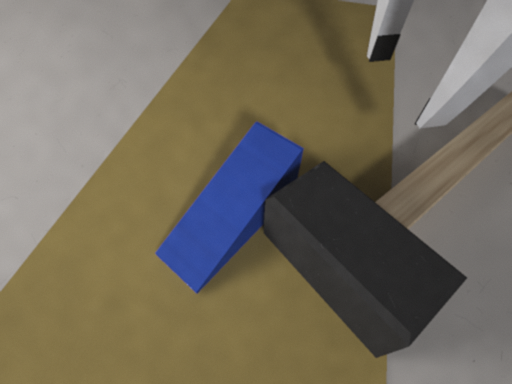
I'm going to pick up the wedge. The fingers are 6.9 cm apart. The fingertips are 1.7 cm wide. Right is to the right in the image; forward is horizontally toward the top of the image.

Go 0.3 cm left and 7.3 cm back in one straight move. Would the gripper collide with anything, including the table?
No
